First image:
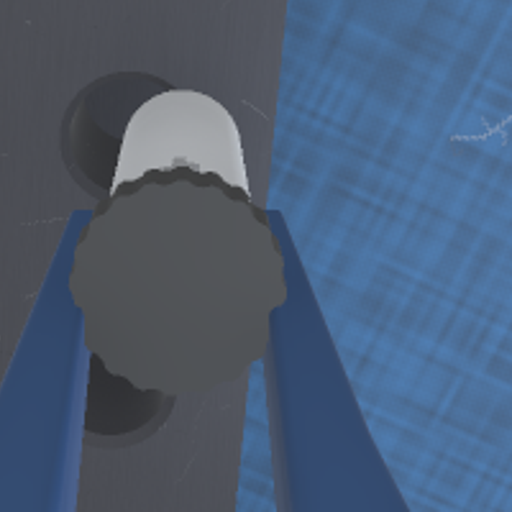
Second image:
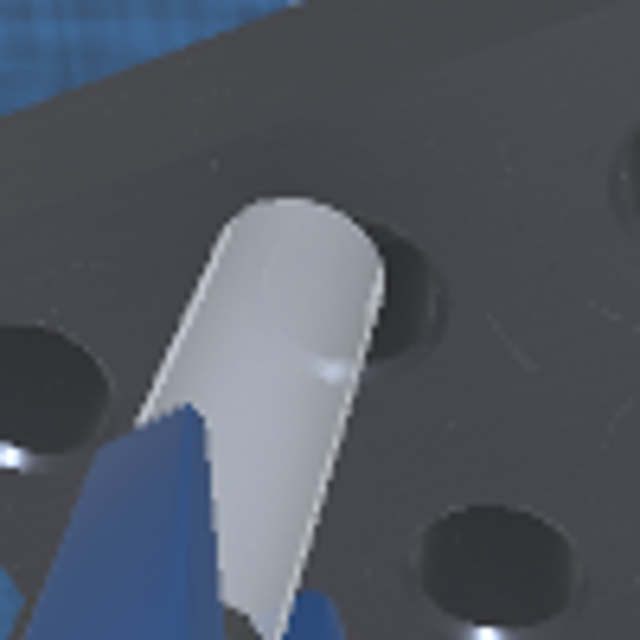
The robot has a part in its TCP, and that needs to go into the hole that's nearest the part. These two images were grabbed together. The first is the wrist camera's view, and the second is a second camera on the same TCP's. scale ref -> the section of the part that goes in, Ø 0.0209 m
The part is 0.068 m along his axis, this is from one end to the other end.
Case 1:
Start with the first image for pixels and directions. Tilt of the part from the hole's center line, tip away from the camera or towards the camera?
away
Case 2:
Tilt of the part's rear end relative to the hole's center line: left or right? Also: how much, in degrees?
1 deg left
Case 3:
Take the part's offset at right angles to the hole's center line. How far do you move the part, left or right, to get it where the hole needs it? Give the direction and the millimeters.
9.5 mm left
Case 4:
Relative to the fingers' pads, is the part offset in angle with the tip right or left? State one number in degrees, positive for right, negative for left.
+1
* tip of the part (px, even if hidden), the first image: (181,147)
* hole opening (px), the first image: (129,139)
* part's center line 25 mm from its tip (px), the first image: (180,186)
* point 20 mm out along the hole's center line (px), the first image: (124,180)
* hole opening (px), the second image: (347,299)
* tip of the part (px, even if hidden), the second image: (301,265)
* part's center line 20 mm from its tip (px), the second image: (262,370)
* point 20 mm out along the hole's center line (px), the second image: (327,398)
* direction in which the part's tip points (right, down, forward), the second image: [0.26, -0.48, 0.84]
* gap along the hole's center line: 4.9 mm
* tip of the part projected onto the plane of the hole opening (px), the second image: (306,243)
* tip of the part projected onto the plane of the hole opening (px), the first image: (181,137)
